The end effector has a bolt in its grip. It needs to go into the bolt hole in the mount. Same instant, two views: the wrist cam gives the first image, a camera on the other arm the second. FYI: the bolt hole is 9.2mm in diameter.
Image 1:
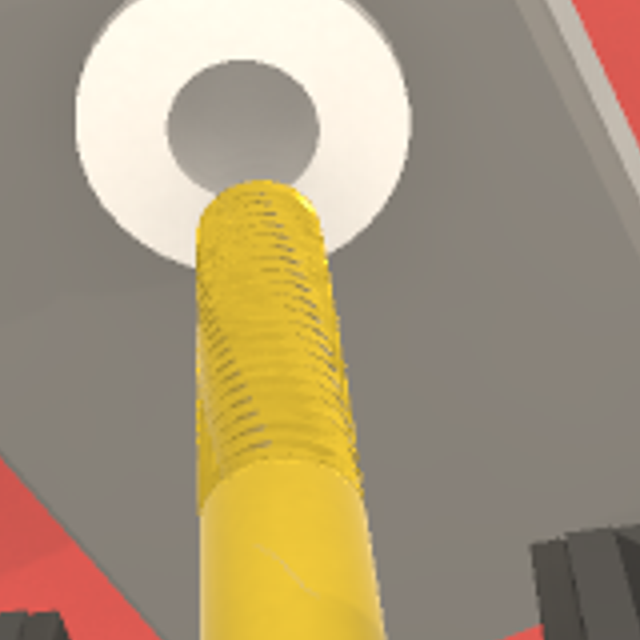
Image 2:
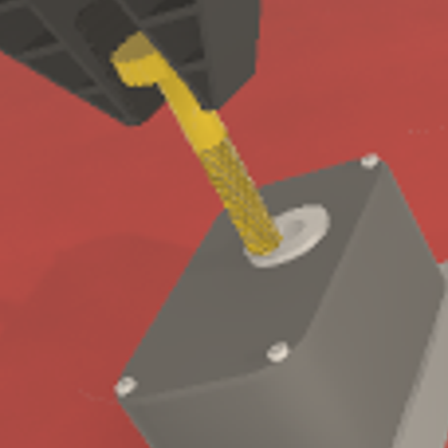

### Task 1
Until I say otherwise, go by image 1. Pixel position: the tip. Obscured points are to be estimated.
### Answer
(259, 234)
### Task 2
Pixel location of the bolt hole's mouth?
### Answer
(243, 131)
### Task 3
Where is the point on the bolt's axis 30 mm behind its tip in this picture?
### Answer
(286, 561)
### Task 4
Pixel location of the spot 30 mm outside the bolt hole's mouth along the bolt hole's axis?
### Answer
(237, 440)
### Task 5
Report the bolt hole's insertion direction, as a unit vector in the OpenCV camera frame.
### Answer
[-0.03, -0.59, 0.81]
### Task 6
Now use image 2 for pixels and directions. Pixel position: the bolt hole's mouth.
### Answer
(286, 232)
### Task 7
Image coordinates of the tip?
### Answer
(266, 246)
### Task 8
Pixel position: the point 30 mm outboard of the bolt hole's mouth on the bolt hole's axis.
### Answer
(221, 117)
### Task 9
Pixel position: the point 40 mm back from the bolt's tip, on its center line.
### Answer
(182, 87)
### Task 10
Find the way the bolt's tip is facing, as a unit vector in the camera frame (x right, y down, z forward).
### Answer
[0.37, 0.77, 0.51]
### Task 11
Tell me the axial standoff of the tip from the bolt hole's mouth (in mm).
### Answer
1.2 mm
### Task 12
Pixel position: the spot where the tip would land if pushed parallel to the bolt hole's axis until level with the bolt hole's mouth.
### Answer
(268, 250)
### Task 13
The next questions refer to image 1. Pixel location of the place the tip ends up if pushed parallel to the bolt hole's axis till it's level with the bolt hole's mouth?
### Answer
(259, 225)
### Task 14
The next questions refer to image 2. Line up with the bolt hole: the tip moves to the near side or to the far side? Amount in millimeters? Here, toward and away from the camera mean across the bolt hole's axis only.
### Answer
Far side, 3.8 mm
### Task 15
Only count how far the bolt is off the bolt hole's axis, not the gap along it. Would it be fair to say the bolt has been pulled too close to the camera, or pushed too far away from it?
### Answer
pulled
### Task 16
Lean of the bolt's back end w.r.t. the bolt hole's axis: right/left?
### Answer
Right
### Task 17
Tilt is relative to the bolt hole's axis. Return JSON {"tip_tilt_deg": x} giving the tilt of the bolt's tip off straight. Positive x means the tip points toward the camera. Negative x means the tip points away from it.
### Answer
{"tip_tilt_deg": -2}
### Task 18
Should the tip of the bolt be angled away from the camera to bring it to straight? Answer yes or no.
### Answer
no
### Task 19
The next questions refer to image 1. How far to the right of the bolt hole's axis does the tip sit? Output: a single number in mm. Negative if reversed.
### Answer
1.0
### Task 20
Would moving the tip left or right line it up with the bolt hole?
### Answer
Left
